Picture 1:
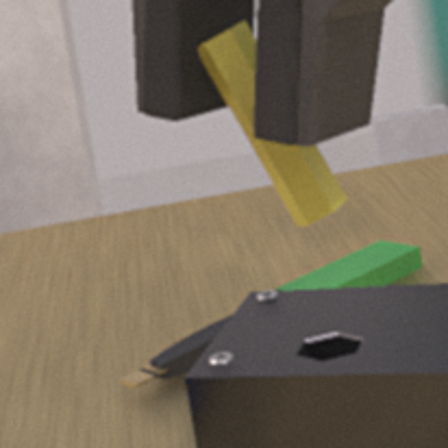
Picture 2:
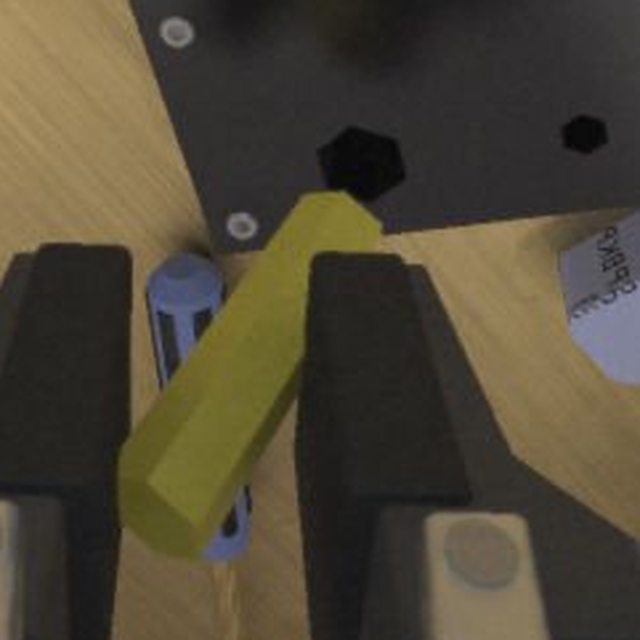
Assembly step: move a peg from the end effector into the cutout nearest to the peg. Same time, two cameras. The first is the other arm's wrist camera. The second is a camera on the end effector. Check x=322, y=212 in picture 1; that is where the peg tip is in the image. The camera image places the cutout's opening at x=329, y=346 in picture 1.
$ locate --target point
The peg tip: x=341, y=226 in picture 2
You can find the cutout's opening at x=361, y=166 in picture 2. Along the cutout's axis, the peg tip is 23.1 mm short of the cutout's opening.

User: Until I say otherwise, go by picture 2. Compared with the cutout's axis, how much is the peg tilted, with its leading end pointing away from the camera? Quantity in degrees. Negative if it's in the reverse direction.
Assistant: -8.2
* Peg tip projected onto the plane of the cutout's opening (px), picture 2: x=353, y=119
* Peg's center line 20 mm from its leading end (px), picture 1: x=269, y=119
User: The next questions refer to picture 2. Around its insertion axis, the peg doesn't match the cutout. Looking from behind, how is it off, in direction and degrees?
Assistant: Clockwise by 18.3°
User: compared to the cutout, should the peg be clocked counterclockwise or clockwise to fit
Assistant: counterclockwise
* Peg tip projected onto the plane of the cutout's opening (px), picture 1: x=340, y=330
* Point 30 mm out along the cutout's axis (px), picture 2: x=347, y=321
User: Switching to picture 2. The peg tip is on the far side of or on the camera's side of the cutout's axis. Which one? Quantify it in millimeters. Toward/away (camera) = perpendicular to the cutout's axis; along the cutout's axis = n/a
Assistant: 7.2 mm to the camera's side
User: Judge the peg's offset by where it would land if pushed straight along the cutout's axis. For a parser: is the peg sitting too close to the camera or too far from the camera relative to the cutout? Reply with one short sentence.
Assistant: It is too close to the camera.
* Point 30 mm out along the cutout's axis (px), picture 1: x=305, y=188
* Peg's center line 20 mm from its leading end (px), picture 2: x=255, y=357
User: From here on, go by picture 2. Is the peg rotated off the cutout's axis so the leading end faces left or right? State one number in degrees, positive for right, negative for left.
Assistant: 20.0
